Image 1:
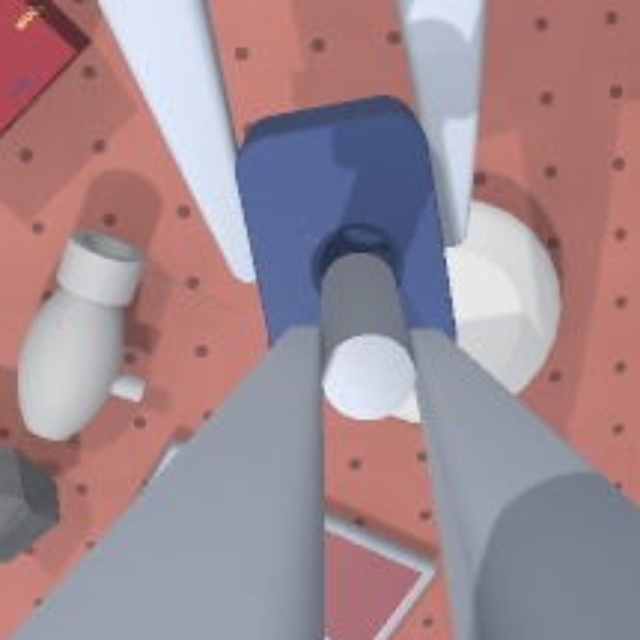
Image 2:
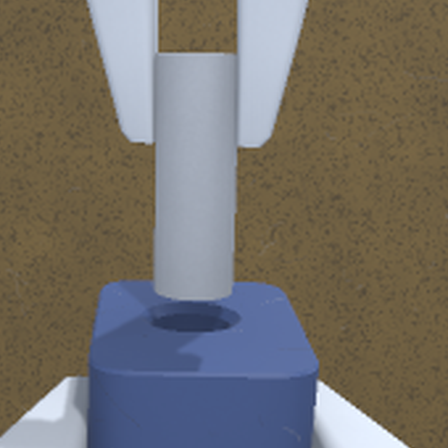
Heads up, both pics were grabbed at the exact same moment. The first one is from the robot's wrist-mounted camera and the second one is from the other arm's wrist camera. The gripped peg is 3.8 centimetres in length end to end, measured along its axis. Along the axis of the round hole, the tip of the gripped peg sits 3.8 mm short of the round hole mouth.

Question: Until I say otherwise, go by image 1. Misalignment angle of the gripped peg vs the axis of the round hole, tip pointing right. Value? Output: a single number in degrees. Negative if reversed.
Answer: 0.0

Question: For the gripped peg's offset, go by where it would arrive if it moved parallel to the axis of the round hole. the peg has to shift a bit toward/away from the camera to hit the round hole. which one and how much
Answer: toward, 2.3 mm

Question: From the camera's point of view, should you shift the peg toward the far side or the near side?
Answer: The near side

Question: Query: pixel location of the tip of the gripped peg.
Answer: [358, 288]

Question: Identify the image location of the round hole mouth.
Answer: [357, 268]

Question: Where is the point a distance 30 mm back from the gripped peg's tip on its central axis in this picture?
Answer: [366, 357]

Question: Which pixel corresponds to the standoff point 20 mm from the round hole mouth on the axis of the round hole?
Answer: [362, 308]

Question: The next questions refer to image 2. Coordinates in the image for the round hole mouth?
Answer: [190, 316]

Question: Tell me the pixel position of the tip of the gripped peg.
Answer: [193, 289]

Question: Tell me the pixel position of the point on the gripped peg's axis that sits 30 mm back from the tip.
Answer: [196, 102]

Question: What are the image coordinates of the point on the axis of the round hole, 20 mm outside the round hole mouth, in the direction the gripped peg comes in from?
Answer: [194, 192]

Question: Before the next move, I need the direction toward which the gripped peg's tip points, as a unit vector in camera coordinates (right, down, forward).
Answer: [0.02, 0.96, 0.27]

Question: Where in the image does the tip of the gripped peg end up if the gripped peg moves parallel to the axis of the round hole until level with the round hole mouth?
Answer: [192, 312]

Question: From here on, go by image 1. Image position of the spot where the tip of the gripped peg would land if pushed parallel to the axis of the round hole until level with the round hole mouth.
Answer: [357, 281]
